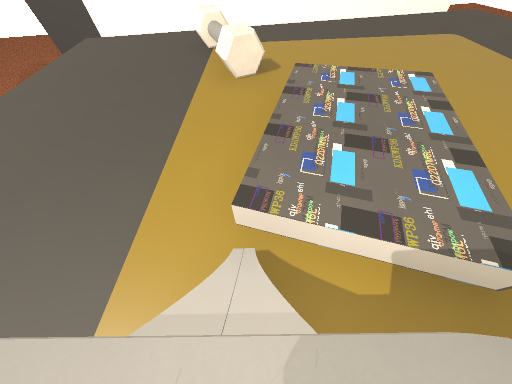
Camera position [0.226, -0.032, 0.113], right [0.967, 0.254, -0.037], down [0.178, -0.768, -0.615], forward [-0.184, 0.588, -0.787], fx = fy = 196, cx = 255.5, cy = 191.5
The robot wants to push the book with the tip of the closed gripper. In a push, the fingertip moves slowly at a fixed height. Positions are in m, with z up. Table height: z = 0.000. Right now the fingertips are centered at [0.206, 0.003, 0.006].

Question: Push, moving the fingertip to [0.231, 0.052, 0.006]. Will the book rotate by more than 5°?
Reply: No.

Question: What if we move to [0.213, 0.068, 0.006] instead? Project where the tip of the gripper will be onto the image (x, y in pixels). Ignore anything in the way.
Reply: [279, 174]

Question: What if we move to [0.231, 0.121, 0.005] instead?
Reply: [310, 136]
